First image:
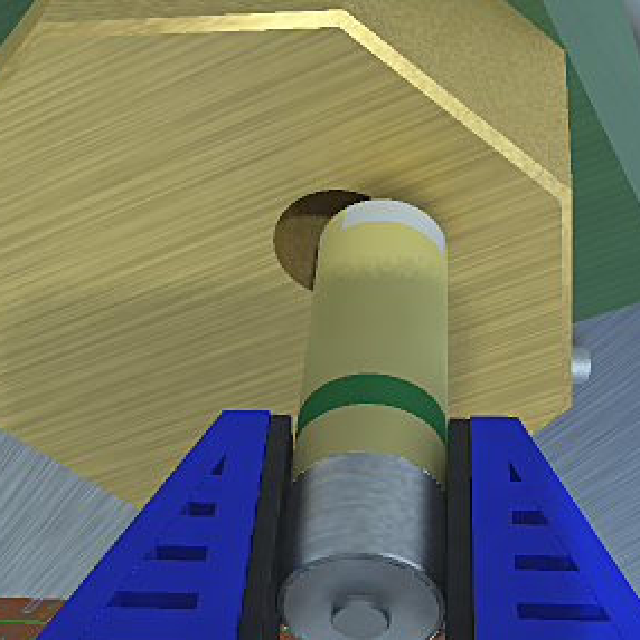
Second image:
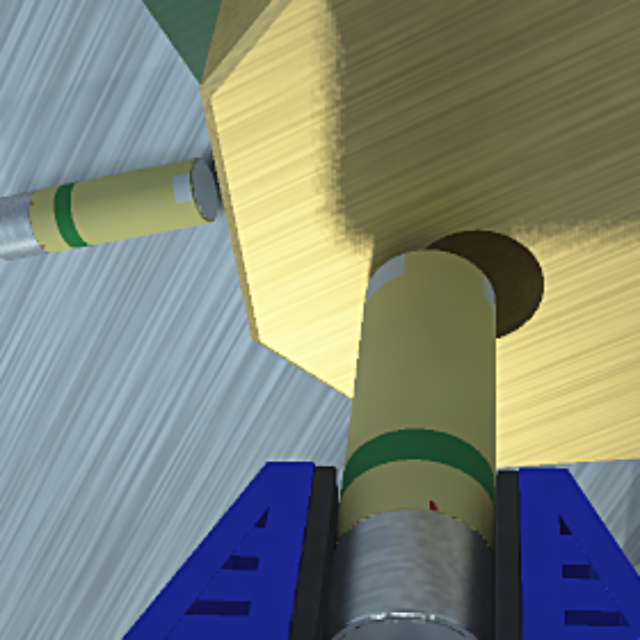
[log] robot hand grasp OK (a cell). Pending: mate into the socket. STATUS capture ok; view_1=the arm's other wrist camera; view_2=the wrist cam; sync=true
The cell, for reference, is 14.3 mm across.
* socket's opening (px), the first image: x=340, y=245
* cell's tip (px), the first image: x=382, y=250
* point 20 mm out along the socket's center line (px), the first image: x=319, y=362
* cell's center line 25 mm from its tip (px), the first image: x=373, y=403
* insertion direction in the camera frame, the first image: [0.09, -0.62, 0.78]
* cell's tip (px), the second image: x=430, y=301
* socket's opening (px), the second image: x=475, y=287
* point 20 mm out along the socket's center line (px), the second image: x=481, y=408
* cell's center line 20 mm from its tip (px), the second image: x=422, y=424
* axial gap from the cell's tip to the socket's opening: 0.001 m
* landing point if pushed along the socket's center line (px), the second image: x=429, y=293
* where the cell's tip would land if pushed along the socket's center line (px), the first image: x=384, y=242

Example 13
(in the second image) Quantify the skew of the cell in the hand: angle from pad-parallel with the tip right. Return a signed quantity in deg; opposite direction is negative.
0

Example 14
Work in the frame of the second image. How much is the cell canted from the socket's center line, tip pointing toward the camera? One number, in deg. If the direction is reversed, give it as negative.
0

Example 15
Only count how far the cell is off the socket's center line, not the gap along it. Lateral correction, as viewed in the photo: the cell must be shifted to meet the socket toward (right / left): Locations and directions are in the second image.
Right

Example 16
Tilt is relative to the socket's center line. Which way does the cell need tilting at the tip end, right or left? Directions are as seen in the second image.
Left

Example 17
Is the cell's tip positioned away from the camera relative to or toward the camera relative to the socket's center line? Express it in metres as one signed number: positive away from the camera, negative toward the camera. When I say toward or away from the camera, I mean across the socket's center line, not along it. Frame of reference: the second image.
0.001

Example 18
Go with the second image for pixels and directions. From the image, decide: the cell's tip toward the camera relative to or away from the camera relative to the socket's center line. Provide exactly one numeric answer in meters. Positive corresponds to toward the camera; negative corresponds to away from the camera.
-0.001
